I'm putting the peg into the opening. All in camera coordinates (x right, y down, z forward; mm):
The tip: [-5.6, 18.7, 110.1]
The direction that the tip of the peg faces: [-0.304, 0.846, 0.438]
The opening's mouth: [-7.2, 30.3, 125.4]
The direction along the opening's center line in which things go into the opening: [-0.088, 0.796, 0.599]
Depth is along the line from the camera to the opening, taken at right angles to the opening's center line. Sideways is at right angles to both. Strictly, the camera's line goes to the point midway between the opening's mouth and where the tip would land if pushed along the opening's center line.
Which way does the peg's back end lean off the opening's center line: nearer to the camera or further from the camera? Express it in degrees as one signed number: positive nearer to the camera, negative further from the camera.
-10
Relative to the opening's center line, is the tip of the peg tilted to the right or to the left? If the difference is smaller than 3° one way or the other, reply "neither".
Left
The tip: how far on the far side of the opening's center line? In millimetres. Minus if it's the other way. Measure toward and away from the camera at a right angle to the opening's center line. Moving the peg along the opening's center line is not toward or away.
-5
